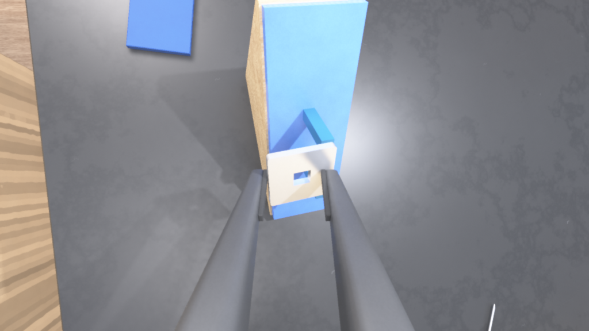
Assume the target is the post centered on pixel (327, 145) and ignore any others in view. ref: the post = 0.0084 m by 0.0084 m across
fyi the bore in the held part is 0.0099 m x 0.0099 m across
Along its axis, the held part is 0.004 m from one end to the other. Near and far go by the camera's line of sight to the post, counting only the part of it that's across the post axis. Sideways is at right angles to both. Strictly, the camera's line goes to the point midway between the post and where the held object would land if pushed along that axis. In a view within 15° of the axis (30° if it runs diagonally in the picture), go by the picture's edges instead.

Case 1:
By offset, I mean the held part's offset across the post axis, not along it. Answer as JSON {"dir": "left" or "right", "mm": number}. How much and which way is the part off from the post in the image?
{"dir": "left", "mm": 21.8}
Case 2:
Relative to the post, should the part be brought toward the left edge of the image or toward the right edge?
It should be brought toward the right edge.
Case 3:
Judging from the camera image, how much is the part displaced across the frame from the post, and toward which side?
21.8 mm toward the left
